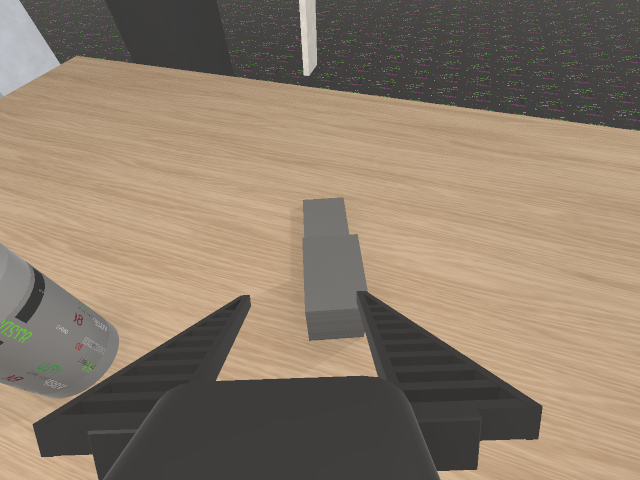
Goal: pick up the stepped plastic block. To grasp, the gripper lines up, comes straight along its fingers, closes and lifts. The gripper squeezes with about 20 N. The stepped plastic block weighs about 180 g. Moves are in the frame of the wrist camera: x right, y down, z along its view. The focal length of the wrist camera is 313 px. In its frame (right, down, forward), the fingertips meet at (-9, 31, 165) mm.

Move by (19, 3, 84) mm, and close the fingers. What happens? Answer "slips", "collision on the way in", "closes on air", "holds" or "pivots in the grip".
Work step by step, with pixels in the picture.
Open fingertips: (297, 283) and (368, 281)
Their height above the table: 38 mm
Way in: clear.
The fingers overlap it by 31 mm from their tips.
Width at the pads: 45 mm
Once gripped, the pads press on it head-on.
Weight: about 180 g
Center of mass: (331, 275)
The pads can hold that.
Answer: holds

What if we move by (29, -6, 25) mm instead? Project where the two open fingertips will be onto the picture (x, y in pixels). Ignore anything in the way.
(307, 282) and (399, 279)

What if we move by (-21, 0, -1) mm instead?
(209, 301) and (316, 298)
